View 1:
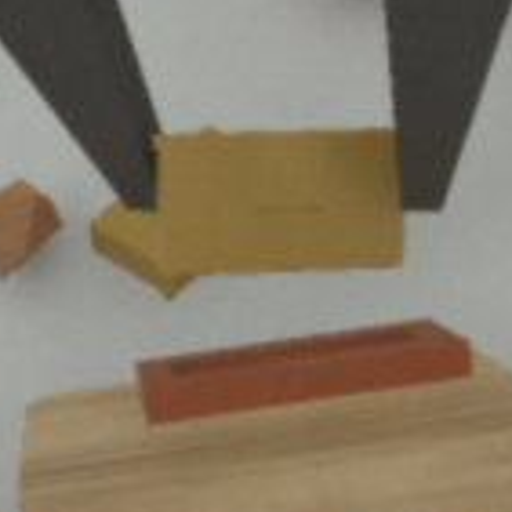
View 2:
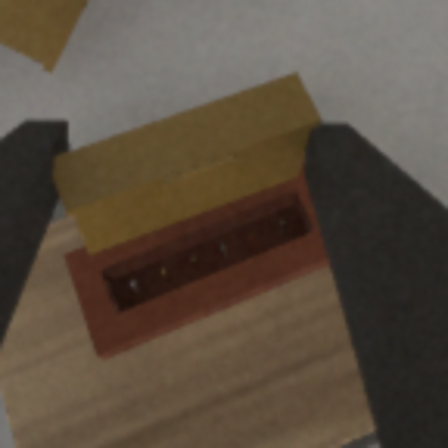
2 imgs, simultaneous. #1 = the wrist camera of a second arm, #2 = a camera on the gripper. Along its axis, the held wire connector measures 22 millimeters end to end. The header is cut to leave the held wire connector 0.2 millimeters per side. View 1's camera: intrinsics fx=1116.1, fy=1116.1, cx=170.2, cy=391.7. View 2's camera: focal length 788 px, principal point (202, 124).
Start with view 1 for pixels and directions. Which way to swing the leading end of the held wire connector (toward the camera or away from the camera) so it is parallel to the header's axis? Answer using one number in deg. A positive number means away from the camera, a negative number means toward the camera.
+1
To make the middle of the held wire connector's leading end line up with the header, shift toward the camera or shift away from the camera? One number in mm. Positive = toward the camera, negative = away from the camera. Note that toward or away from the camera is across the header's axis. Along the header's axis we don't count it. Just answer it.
+7.0
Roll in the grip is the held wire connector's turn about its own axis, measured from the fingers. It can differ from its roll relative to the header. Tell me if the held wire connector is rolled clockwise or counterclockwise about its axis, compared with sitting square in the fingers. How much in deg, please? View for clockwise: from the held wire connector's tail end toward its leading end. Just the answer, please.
counterclockwise, 22°
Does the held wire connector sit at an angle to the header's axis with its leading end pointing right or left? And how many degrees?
left, 6°
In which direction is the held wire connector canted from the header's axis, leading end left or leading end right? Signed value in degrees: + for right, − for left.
-6
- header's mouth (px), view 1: (294, 351)
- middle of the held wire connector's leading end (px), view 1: (280, 268)
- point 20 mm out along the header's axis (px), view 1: (281, 226)
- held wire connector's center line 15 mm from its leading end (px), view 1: (280, 174)
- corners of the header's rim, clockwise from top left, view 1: (169, 363), (406, 328), (424, 339), (175, 376)
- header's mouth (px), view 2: (207, 250)
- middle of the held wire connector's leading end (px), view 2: (188, 193)
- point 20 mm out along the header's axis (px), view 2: (196, 216)
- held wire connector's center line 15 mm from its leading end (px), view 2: (187, 157)
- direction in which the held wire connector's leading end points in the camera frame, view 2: [0.00, 0.45, 0.89]
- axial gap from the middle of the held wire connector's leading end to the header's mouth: 12.4 mm
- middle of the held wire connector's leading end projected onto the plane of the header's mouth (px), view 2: (195, 216)
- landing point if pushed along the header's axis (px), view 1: (287, 342)
